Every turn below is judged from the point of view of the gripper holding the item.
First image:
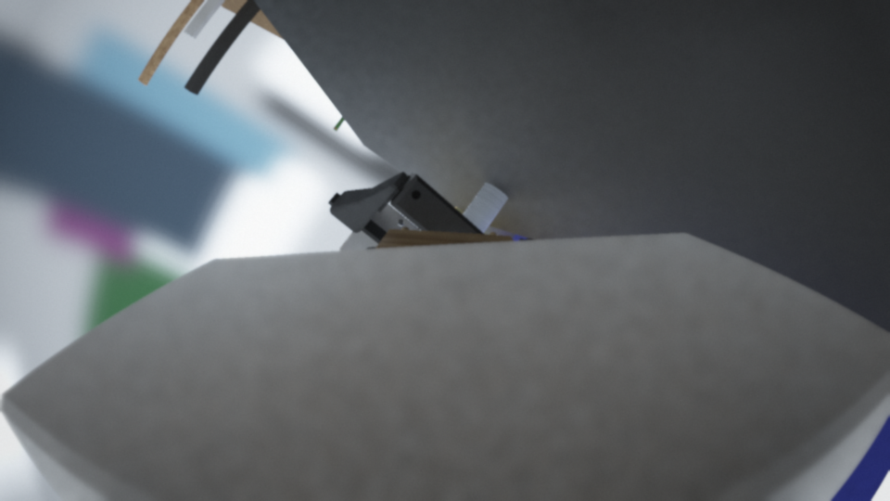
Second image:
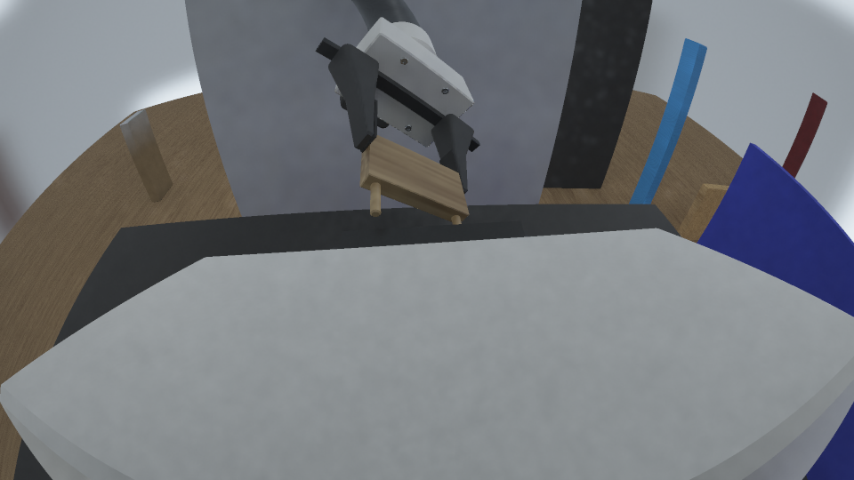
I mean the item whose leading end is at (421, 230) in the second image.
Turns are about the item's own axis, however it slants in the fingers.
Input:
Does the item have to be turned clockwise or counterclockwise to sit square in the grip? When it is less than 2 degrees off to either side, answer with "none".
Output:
counterclockwise
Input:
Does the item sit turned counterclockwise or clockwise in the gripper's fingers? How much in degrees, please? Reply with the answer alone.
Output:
clockwise, 7 degrees
